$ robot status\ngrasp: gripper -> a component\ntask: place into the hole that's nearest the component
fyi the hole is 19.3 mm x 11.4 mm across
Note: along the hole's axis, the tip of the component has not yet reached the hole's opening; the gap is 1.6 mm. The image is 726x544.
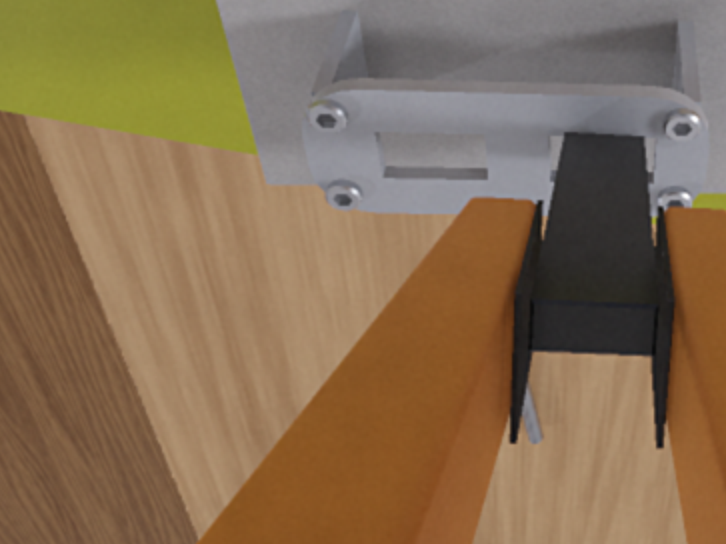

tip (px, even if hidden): [603, 150]
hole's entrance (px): [602, 160]
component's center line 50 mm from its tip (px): [597, 260]
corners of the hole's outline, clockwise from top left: [549, 135], [656, 138], [653, 183], [550, 181]
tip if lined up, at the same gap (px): [602, 166]
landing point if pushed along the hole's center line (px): [603, 144]
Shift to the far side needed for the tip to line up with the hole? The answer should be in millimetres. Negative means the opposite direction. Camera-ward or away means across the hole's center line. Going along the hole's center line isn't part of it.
+3.9
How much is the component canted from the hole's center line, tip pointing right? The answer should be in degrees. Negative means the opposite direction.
+1
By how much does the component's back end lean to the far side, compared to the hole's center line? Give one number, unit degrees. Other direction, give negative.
-26
